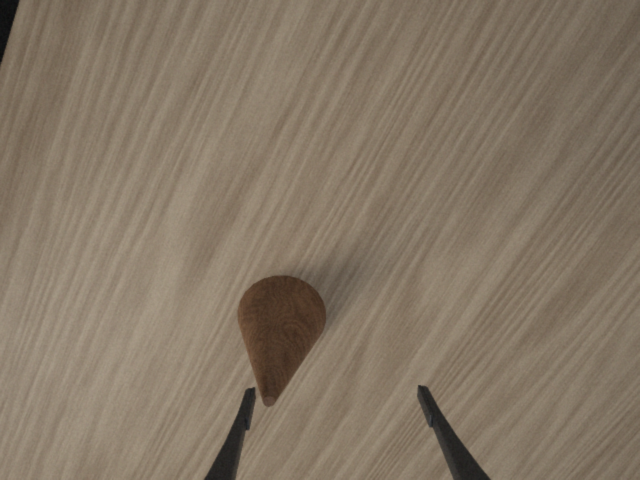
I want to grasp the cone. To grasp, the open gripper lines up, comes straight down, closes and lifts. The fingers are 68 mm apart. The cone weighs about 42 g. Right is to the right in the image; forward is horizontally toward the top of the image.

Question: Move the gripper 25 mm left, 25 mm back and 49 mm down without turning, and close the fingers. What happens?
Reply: A finger catches its edge, and pushes it aside.

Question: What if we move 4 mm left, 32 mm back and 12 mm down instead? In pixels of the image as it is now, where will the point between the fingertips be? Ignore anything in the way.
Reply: [325, 432]

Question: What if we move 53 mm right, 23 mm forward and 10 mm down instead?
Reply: [457, 330]
